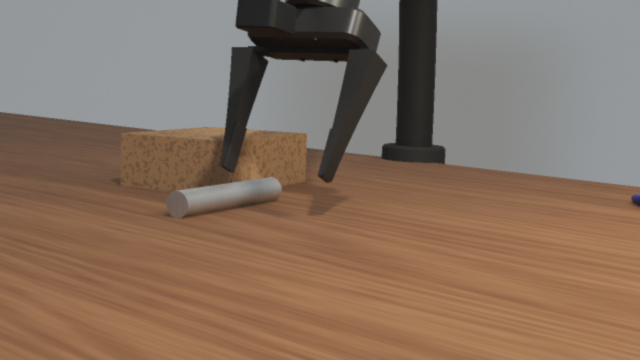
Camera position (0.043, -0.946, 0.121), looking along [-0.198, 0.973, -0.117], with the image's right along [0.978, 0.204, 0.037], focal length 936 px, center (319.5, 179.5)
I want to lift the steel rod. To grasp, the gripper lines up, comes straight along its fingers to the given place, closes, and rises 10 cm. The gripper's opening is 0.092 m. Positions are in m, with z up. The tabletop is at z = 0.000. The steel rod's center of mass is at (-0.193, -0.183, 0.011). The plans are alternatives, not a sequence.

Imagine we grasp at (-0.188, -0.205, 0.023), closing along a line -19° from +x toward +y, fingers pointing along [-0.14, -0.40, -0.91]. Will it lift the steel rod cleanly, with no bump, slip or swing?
No.

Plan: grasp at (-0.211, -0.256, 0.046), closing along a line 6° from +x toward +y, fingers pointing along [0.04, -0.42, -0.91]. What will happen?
The fingers miss it, and close on air.

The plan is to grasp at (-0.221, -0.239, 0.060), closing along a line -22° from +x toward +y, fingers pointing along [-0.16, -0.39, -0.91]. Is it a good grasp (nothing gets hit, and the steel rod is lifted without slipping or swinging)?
No

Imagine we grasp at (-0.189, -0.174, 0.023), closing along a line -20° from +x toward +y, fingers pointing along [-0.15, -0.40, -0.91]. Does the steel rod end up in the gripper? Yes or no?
No
